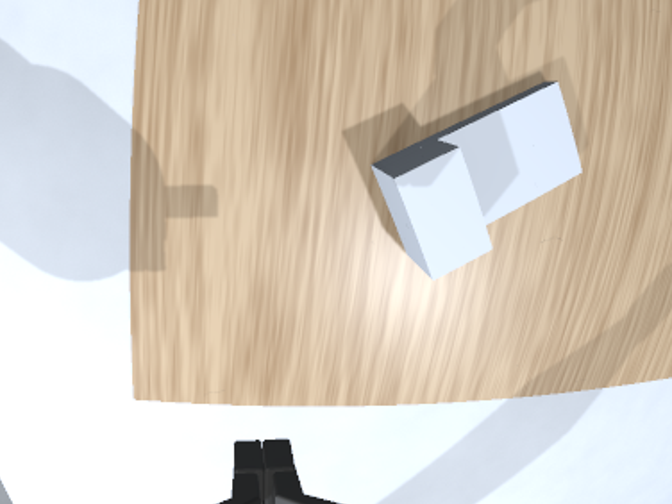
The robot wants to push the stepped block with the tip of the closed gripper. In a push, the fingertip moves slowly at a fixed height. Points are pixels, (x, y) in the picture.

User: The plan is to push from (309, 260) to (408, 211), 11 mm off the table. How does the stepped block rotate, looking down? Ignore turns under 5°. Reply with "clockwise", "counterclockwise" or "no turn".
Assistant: no turn
